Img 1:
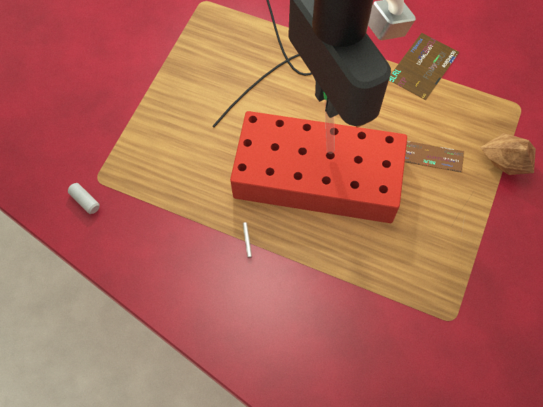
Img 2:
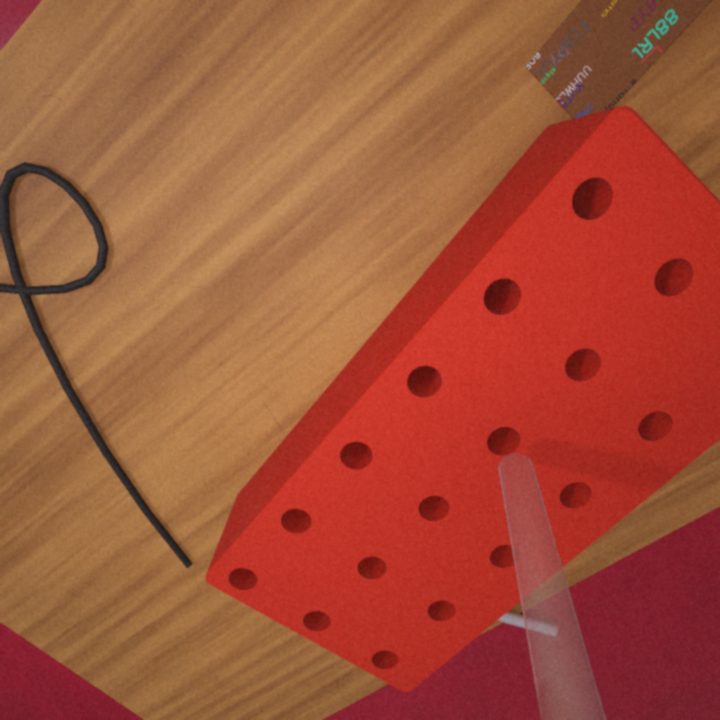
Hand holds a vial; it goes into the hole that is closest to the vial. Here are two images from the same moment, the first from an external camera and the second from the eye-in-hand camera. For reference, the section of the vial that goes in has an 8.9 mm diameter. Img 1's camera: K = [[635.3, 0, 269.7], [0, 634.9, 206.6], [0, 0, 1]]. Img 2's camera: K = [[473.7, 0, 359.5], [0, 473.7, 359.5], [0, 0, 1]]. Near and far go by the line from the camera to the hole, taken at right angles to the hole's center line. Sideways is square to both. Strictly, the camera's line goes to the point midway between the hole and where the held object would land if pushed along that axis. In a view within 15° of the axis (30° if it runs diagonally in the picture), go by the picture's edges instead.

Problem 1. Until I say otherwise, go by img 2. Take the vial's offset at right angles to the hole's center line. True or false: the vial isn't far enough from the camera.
False
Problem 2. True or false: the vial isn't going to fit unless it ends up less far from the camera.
True
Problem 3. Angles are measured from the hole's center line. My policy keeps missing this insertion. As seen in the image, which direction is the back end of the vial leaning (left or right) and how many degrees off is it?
Left, 8.4 degrees
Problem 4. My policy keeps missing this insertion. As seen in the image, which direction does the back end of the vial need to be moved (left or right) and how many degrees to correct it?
Right, 8.4 degrees
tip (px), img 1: [330, 150]
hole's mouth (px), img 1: [330, 155]
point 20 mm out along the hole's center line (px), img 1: [331, 146]
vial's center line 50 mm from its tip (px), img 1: [329, 120]
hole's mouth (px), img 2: [503, 441]
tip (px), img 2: [515, 466]
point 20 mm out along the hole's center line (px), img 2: [525, 482]
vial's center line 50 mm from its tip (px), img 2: [552, 629]
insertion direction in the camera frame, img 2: [0.00, -0.36, 0.93]
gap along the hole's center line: 11.5 mm
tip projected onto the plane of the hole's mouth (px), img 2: [503, 443]
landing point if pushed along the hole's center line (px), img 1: [329, 155]
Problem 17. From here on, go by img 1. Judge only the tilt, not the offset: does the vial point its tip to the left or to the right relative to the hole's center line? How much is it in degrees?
right, 6.0 degrees
